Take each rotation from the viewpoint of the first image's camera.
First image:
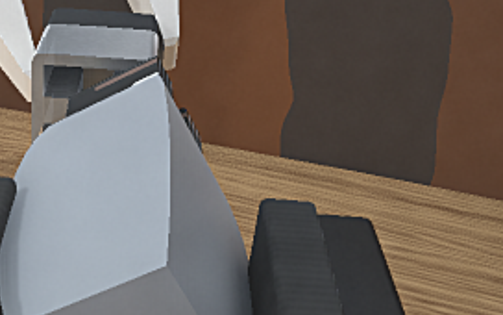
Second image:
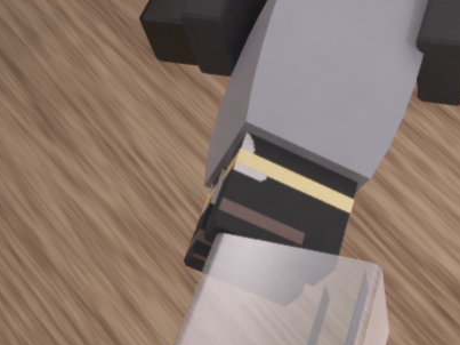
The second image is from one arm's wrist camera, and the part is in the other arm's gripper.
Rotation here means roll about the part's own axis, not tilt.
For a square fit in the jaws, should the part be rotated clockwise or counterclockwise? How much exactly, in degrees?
Clockwise, 31.2°
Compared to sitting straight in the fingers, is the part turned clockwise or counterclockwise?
Counterclockwise
